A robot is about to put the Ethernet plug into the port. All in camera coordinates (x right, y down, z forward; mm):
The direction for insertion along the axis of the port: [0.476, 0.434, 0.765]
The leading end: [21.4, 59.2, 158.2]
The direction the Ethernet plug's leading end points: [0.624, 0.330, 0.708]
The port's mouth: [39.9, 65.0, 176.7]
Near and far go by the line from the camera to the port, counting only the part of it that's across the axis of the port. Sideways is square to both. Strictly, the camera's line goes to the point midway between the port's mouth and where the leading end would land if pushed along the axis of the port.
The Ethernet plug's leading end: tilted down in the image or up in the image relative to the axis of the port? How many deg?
8 deg up

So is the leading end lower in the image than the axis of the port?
yes

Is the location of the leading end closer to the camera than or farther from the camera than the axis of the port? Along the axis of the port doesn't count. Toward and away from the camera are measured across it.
farther

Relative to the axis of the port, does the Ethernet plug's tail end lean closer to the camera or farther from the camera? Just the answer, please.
farther
